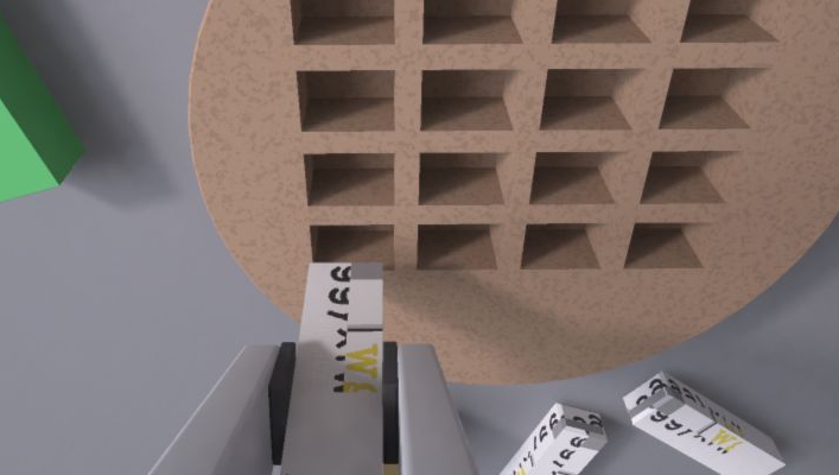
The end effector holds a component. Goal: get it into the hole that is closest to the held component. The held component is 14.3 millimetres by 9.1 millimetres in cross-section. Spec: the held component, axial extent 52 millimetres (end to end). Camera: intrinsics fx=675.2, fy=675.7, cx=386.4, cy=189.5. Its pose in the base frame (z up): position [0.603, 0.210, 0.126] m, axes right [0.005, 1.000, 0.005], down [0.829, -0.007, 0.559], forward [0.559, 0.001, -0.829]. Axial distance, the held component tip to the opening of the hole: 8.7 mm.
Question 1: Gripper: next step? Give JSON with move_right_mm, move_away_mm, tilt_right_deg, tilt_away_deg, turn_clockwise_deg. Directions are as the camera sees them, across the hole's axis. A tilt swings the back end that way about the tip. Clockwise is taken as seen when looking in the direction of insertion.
{"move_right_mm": 0.8, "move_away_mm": -0.4, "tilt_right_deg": 0, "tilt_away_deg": 0, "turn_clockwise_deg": 0}
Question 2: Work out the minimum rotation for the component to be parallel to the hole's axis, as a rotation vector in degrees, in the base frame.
[0, 0, 0]
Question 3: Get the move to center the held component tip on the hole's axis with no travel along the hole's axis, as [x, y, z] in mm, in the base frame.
[-0.3, 0.9, 0.0]
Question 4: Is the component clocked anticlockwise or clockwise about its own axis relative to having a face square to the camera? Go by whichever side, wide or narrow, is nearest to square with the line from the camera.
Anticlockwise
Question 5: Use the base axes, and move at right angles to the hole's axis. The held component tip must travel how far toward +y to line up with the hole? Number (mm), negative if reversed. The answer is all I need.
0.9
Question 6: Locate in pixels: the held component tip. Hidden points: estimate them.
(347, 277)
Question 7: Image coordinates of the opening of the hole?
(353, 248)
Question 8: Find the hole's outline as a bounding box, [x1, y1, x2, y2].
[309, 224, 394, 271]
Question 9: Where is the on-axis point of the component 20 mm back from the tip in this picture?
(342, 353)
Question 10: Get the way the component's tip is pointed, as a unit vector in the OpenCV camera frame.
[0.00, -0.56, 0.83]
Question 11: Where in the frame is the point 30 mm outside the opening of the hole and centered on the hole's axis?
(346, 357)
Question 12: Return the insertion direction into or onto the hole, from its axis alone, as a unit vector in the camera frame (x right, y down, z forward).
[0.00, -0.56, 0.83]
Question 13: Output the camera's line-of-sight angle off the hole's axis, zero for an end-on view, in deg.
39.0
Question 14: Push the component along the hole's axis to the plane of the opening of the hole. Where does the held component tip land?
(349, 249)
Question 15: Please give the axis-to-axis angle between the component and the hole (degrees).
0.1
